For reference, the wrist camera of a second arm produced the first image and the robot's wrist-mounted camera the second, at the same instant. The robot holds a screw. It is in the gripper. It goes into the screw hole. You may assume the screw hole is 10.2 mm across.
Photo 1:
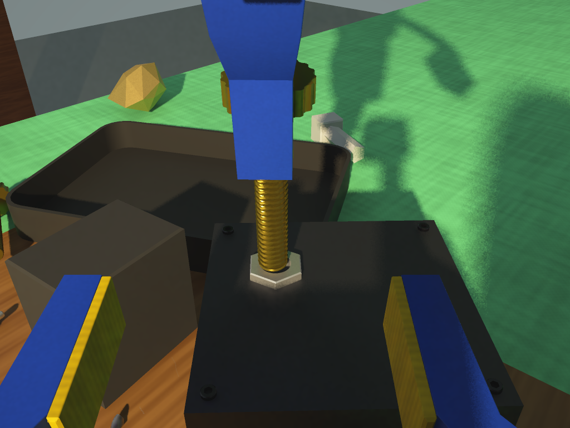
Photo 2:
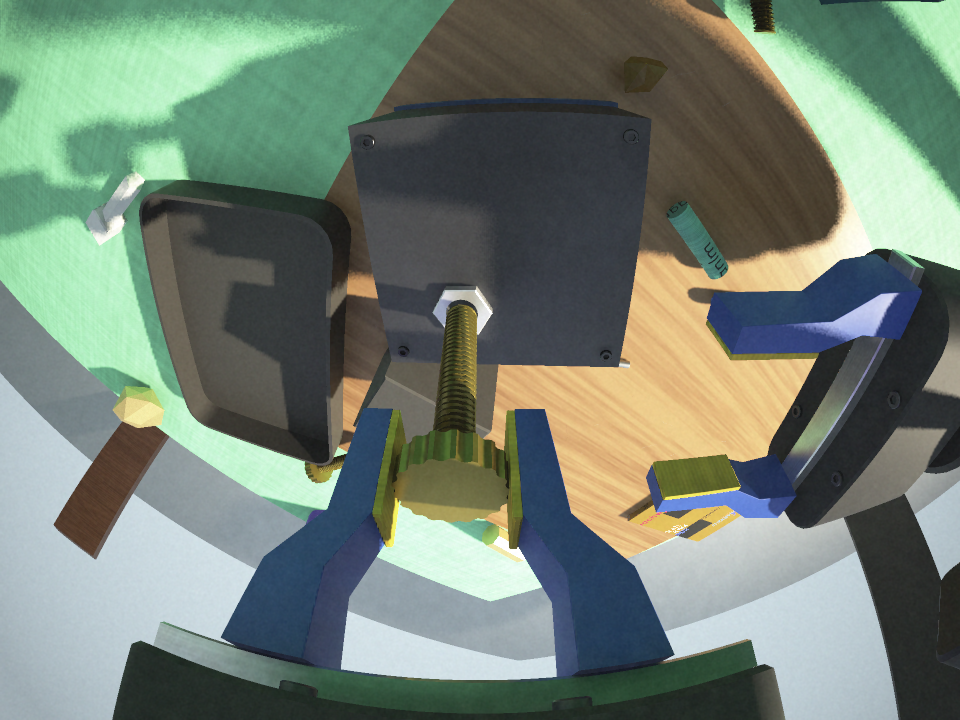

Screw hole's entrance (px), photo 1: (275,263)
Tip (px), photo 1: (273,261)
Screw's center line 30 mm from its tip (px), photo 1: (271,188)
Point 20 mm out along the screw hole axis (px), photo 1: (274,212)
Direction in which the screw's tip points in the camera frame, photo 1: [0.00, 0.78, 0.63]
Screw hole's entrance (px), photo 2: (461,313)
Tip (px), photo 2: (461,316)
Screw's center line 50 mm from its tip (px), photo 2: (454,437)
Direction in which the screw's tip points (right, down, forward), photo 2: [0.00, -0.62, 0.78]
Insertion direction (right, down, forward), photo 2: [0.10, -0.62, 0.78]
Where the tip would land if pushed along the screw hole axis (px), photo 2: (461,315)
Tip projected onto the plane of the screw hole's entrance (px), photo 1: (273,263)
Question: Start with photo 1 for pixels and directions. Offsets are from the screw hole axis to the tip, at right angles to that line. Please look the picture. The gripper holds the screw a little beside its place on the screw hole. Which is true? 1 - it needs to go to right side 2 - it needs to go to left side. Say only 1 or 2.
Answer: 1
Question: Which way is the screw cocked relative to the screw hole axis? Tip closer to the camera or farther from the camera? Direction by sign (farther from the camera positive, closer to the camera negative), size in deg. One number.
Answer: +6
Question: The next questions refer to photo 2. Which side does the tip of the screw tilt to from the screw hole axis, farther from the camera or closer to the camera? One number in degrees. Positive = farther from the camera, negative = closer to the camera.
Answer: +1
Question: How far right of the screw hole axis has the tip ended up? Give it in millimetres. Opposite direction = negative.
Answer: +0.2
